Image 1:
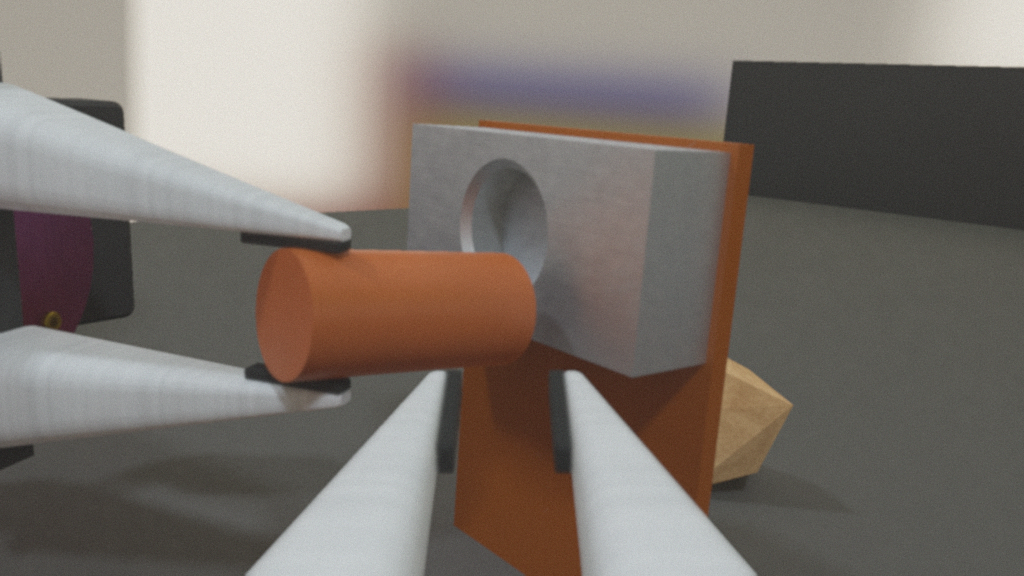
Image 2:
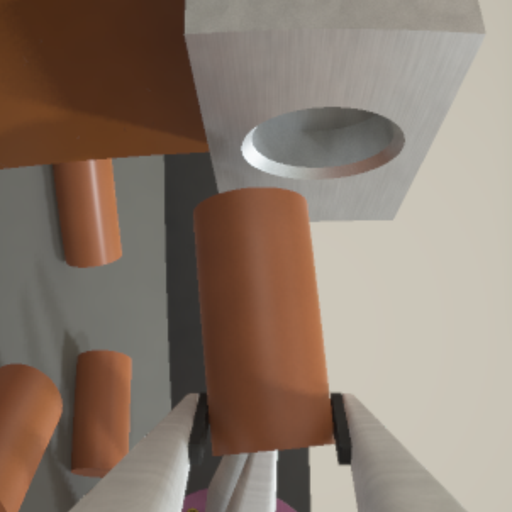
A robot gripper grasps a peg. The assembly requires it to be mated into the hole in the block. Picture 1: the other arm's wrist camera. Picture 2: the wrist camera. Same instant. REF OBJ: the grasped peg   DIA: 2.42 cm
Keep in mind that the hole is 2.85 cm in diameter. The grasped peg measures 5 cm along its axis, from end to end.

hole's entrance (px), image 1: [501, 230]
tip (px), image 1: [499, 308]
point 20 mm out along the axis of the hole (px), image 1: [428, 232]
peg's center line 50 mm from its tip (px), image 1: [283, 315]
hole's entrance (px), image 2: [323, 147]
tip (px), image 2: [250, 210]
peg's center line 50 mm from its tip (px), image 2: [273, 449]
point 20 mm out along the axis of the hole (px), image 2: [330, 242]
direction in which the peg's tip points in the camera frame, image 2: [-0.10, -0.98, 0.18]
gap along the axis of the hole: 8.5 mm
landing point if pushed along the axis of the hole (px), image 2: [249, 173]
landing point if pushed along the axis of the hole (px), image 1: [529, 305]
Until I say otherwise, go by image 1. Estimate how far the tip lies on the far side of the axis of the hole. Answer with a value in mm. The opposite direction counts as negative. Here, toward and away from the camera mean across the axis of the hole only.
-8.2
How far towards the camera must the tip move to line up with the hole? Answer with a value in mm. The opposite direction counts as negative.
-8.2
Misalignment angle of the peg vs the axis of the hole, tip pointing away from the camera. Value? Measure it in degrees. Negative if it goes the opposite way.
+0.4
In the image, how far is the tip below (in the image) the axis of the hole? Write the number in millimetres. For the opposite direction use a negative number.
+17.5
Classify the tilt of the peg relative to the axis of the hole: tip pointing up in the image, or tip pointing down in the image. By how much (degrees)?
down, 3.6°
